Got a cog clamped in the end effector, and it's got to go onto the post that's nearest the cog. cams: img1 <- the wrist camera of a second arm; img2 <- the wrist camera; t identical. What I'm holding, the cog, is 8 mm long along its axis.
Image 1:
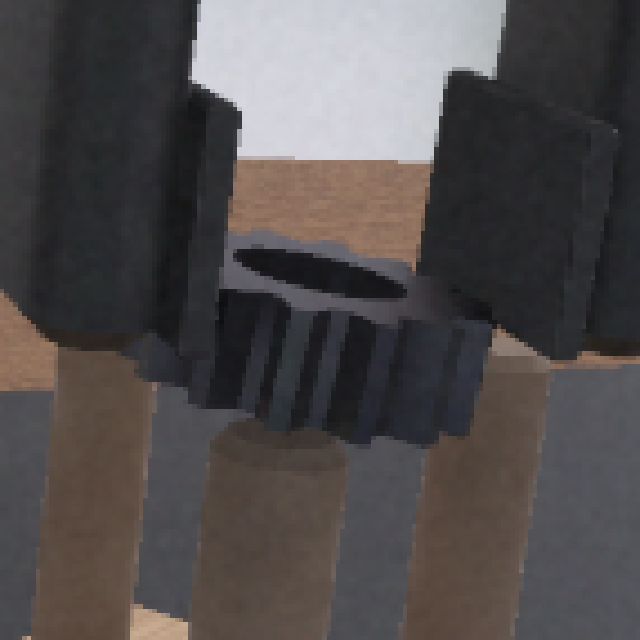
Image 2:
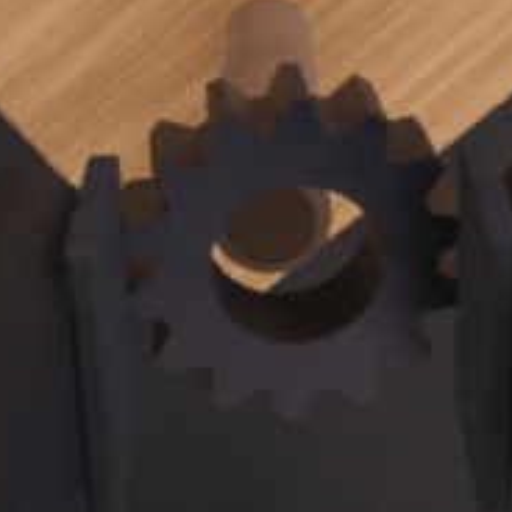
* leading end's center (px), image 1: (294, 383)
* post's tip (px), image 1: (281, 433)
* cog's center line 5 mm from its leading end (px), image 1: (310, 312)
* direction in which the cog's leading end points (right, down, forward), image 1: [-0.20, 0.95, 0.23]
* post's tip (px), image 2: (270, 222)
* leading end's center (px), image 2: (285, 220)
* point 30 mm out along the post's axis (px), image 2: (271, 424)
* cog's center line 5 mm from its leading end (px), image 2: (292, 249)
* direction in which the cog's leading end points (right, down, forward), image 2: [-0.10, -0.39, 0.91]
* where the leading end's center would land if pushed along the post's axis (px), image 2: (284, 204)
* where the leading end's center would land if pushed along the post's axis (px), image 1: (289, 427)

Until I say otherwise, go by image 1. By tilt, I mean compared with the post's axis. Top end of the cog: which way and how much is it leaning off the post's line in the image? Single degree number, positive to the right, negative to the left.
5.9°

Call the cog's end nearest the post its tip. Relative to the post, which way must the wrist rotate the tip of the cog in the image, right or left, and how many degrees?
Right, 5.9 degrees

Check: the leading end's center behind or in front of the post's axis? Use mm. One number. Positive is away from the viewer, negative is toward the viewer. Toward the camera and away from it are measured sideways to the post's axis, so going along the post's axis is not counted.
1.7

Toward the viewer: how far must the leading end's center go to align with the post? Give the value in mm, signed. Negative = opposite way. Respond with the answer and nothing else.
1.7

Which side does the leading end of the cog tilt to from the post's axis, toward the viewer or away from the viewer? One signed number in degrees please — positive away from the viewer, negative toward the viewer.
0.0
